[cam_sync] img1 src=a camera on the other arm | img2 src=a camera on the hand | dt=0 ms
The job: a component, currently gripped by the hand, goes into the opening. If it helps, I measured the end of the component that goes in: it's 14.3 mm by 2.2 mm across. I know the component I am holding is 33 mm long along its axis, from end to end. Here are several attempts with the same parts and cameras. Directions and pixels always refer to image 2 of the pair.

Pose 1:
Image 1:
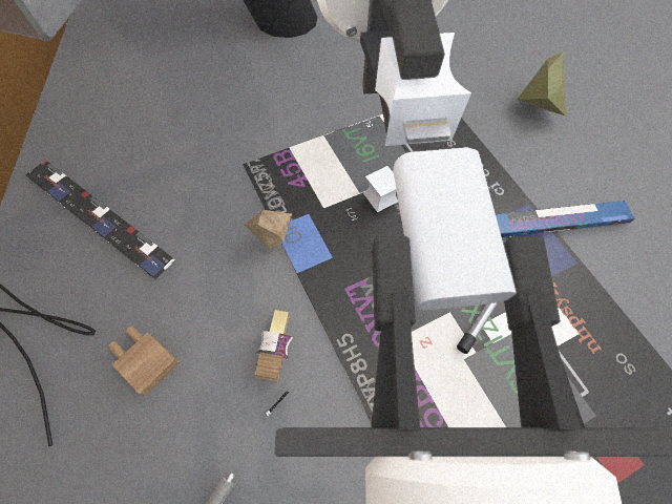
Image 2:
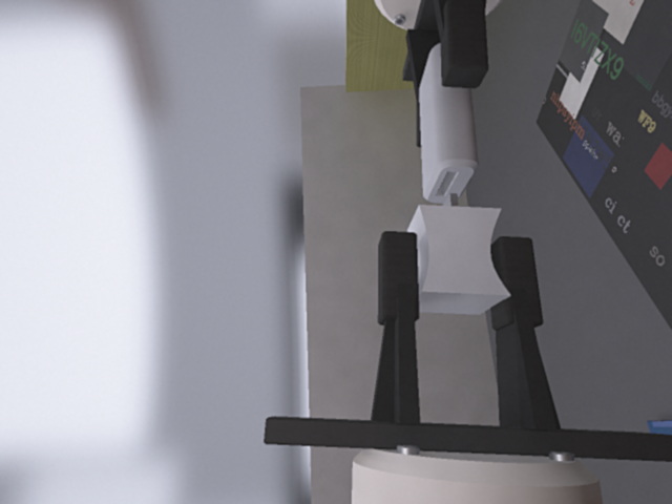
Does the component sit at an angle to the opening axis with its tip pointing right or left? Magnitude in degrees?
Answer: 0.0 degrees

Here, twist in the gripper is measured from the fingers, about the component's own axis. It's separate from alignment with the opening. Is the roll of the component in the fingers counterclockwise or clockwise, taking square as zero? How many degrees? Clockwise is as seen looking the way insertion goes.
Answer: 0.0 degrees
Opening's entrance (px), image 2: (446, 184)

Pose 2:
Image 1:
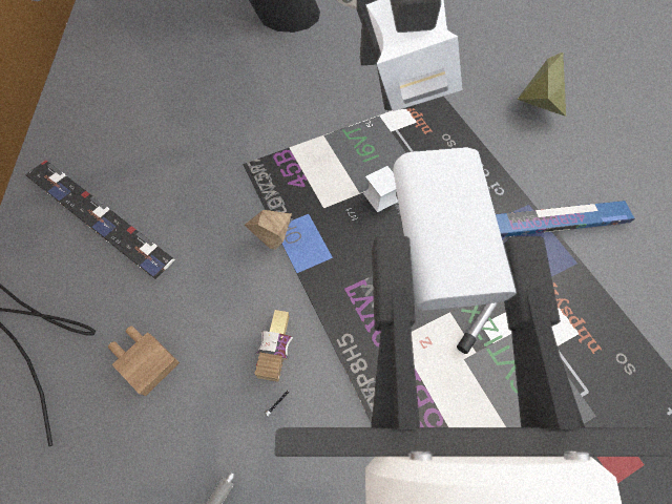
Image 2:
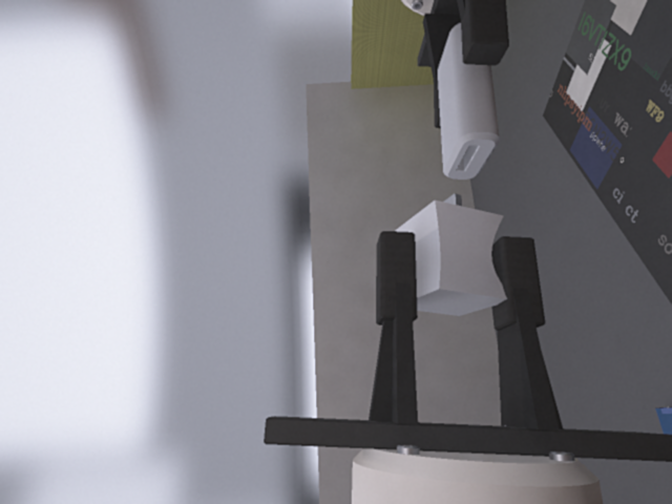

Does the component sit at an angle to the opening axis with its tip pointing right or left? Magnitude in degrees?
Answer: 0.0 degrees

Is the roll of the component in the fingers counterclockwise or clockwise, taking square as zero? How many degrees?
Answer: Clockwise, 19.0 degrees
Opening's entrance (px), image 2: (467, 159)

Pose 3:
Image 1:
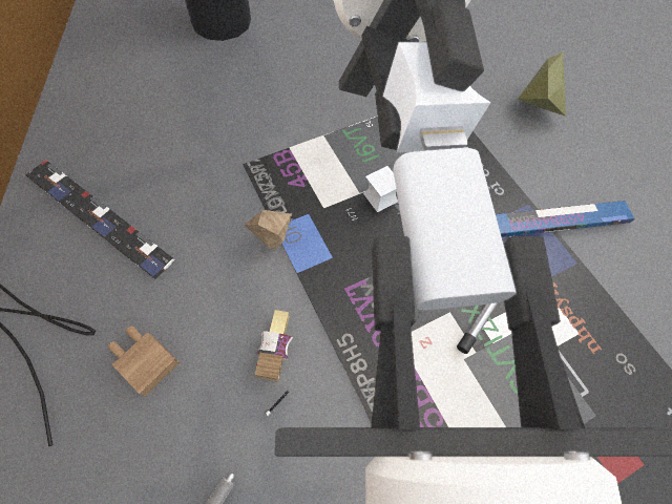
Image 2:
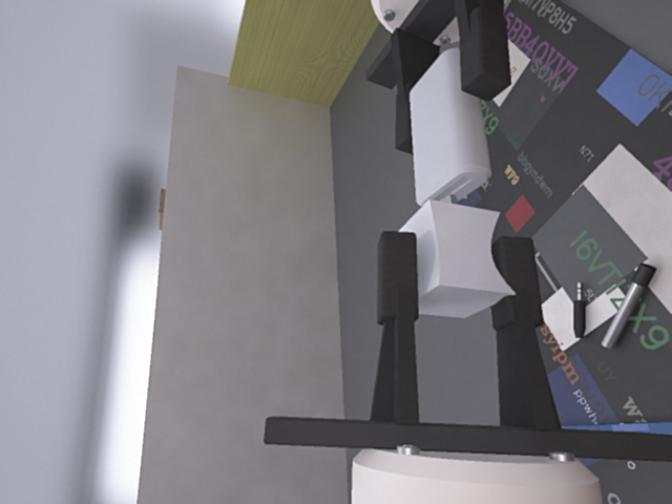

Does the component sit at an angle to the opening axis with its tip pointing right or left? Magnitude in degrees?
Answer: Left, 1.9 degrees

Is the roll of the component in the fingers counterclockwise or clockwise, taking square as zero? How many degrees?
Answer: Clockwise, 16.3 degrees
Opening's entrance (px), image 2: (450, 190)
